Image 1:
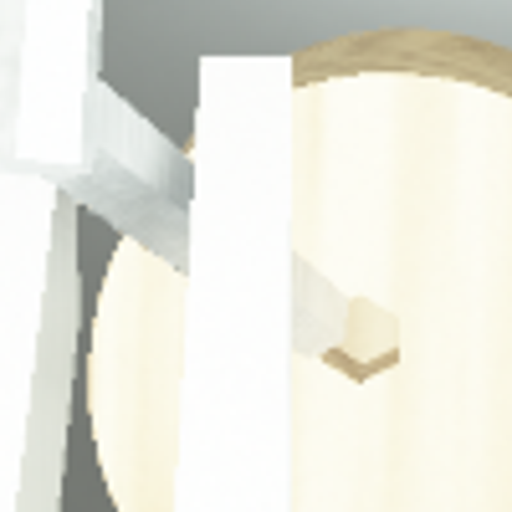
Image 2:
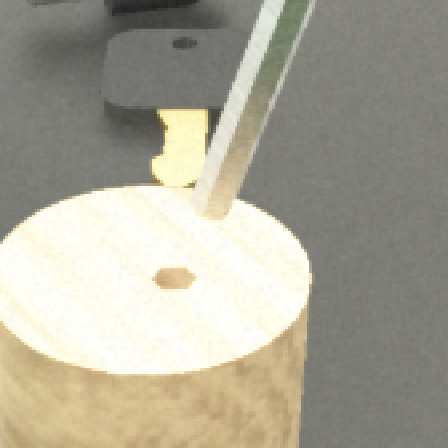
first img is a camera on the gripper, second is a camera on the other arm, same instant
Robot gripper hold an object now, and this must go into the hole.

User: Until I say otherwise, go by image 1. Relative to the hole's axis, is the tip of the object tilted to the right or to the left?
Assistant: right
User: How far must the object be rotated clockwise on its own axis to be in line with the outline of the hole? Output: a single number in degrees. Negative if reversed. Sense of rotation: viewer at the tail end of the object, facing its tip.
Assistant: 1
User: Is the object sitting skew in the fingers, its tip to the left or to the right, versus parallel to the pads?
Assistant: right
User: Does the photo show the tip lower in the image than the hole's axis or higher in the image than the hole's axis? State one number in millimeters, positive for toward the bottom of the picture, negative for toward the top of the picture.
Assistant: -3
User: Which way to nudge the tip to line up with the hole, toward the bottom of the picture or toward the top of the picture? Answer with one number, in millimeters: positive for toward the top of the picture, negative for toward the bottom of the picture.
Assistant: -3
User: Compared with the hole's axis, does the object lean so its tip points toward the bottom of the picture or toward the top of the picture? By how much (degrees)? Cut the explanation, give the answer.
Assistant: 17 degrees down
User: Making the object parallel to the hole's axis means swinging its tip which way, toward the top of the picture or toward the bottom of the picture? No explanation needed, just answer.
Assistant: up
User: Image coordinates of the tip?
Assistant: (311, 317)
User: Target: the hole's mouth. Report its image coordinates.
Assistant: (359, 338)
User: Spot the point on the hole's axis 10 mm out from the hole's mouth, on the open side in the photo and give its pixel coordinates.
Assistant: (350, 375)
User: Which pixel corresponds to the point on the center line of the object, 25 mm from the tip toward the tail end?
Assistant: (235, 258)
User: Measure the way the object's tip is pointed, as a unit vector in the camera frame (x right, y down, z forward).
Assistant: [0.15, 0.34, 0.93]
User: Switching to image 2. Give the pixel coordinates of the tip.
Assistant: (209, 207)
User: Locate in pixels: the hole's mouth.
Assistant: (174, 278)
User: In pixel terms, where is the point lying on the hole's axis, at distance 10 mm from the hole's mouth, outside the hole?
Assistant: (175, 203)
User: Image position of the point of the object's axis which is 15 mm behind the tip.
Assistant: (249, 104)
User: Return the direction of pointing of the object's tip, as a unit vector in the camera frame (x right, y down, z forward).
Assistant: [-0.14, 0.59, 0.80]
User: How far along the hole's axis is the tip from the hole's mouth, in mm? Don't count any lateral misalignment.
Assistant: 10 mm
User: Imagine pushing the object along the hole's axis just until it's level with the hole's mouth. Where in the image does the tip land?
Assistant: (207, 285)
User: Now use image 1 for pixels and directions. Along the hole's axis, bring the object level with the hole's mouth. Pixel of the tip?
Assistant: (322, 283)
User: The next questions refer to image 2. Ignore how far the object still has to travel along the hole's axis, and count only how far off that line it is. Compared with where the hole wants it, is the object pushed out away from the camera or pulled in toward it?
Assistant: Pulled in
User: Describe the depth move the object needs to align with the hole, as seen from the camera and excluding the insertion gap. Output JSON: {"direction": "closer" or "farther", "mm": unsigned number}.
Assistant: {"direction": "farther", "mm": 1}
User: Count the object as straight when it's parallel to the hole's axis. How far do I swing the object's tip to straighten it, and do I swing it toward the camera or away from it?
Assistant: 11°, toward the camera
